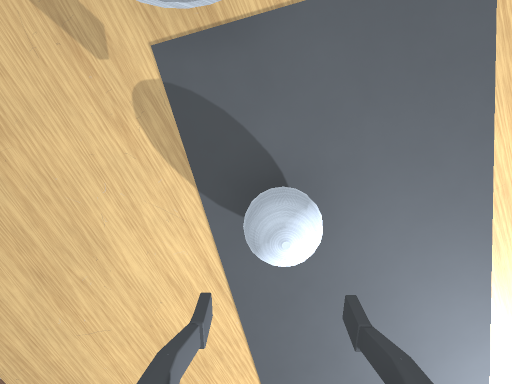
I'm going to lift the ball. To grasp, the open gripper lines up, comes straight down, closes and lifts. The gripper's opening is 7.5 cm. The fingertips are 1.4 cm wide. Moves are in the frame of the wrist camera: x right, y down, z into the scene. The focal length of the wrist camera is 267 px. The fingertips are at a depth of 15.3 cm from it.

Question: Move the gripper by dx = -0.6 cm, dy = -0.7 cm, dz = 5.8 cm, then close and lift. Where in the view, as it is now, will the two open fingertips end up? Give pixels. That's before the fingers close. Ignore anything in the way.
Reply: (217, 264) and (311, 266)

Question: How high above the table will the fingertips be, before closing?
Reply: 3.2 cm

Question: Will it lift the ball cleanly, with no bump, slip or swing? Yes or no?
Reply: No
